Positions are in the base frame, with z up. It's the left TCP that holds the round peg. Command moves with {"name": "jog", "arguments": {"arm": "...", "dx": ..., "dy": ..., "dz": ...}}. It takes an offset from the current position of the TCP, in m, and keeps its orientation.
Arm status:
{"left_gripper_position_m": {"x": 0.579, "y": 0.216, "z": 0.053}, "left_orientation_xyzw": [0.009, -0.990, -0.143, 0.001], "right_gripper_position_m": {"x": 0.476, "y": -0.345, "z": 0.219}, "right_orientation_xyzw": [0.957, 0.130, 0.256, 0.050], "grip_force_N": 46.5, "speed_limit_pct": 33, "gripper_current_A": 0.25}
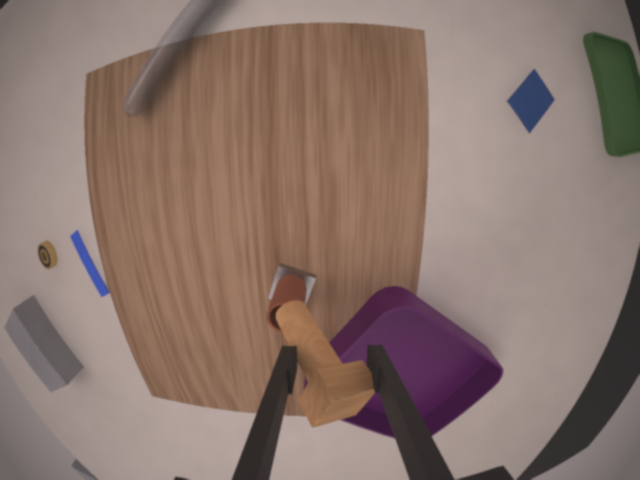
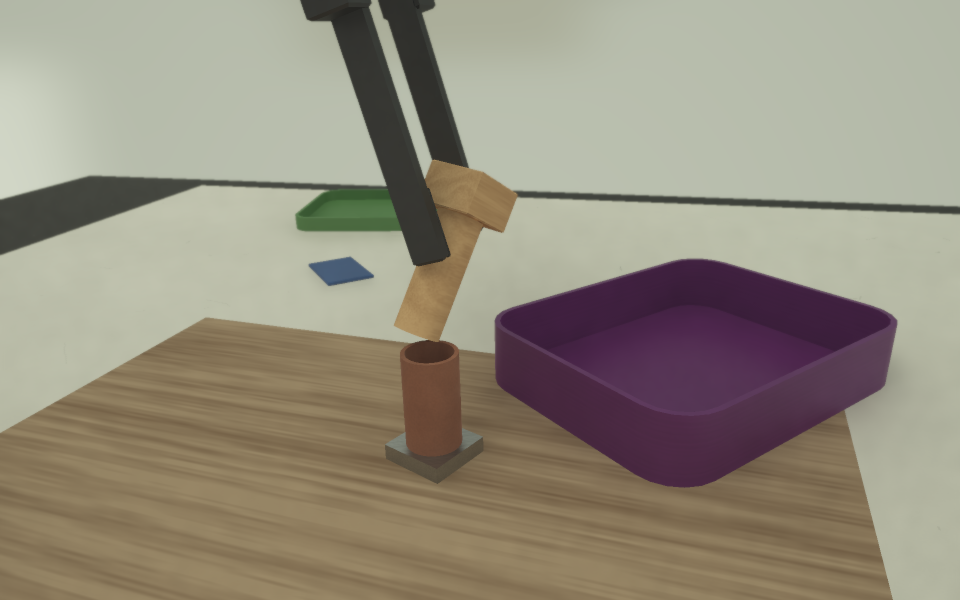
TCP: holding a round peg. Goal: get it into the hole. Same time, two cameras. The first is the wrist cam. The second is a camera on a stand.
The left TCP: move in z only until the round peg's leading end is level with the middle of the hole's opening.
{"name": "jog", "arguments": {"arm": "left", "dx": 0.000, "dy": 0.000, "dz": -0.005}}
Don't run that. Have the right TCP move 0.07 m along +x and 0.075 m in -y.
{"name": "jog", "arguments": {"arm": "right", "dx": 0.070, "dy": -0.075, "dz": 0.000}}
